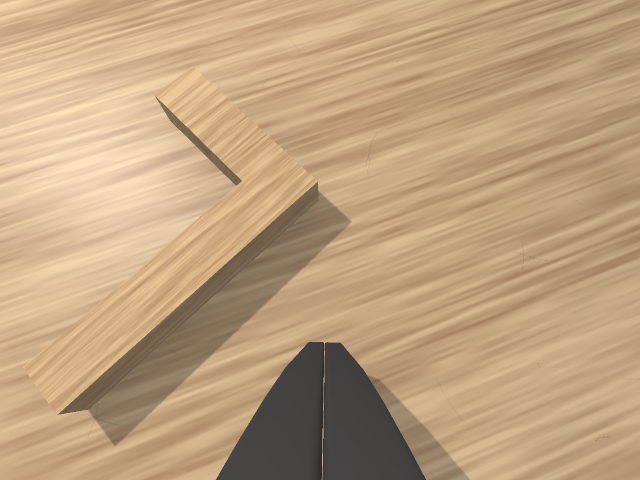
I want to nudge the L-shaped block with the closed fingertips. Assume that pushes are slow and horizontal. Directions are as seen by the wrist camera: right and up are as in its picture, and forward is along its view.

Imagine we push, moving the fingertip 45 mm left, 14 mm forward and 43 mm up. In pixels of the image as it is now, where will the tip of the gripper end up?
[202, 232]

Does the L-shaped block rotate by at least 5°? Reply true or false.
false

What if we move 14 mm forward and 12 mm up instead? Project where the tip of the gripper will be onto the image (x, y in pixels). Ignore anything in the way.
[324, 314]

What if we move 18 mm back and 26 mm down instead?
[325, 463]

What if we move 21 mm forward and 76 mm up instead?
[323, 147]

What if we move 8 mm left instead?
[300, 357]
